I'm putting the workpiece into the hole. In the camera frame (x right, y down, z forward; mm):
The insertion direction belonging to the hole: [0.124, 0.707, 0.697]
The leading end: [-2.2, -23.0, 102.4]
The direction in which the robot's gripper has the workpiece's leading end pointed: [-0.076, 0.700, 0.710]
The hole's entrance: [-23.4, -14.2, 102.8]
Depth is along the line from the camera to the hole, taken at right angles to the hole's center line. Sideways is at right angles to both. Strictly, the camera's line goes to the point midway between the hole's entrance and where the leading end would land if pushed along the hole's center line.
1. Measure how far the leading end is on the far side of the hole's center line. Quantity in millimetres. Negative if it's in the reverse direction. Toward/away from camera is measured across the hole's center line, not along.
0.8
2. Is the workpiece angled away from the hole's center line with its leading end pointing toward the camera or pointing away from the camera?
Away
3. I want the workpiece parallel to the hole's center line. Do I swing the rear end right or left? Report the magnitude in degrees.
11° left
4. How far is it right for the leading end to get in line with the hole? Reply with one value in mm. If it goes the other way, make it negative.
-22.6
